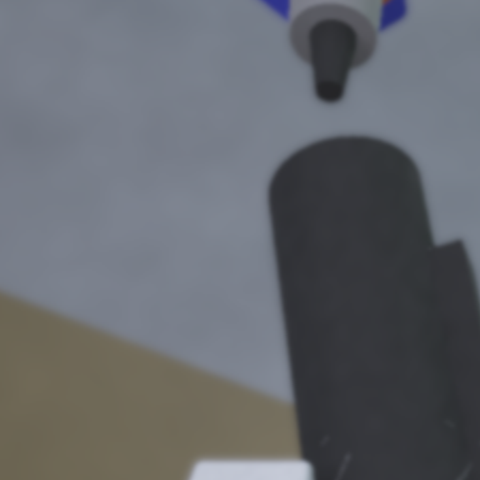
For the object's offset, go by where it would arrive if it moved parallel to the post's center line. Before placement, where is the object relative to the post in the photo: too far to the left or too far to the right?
It's too far to the right.
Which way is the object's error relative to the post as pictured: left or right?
Right
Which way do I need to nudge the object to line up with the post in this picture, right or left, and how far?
Left, 1.7 mm
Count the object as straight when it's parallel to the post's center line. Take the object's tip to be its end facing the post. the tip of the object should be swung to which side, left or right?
right
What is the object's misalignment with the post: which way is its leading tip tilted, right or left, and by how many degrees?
Left, 9 degrees
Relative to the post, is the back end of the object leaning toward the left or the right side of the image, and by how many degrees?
Toward the right side, 9 degrees
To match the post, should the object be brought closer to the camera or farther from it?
Farther
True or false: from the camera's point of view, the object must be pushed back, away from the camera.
True
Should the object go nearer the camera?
No
